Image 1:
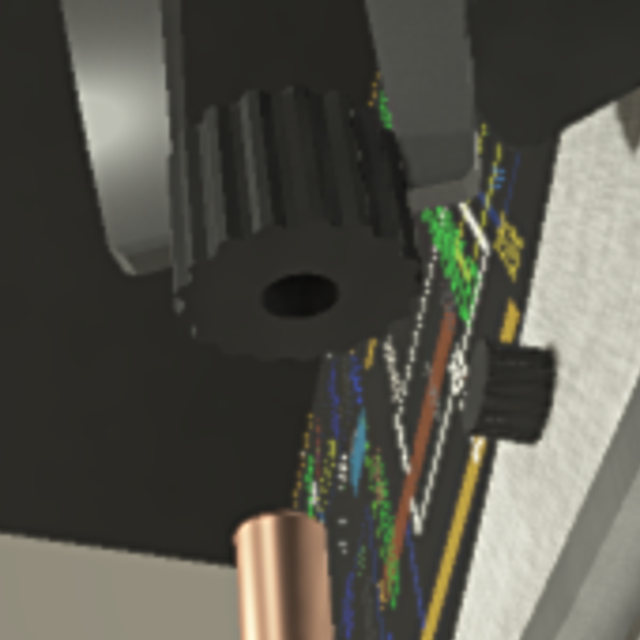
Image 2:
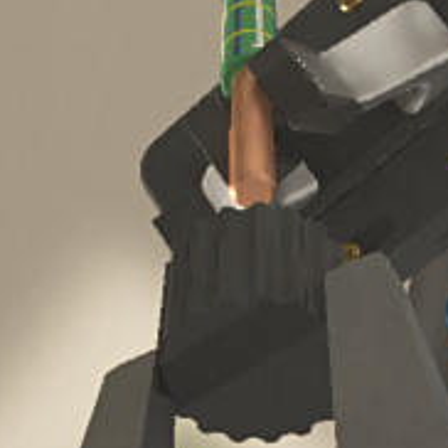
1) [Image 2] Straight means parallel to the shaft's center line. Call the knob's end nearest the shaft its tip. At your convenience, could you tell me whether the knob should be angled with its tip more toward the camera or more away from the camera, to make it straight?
Away
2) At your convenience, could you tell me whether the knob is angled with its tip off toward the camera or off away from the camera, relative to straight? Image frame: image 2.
Toward
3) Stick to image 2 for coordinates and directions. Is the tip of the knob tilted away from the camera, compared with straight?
No
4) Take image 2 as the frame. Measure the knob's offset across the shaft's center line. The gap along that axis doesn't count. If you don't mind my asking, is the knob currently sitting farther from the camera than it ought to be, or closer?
closer
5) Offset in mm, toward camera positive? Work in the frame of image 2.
4 mm
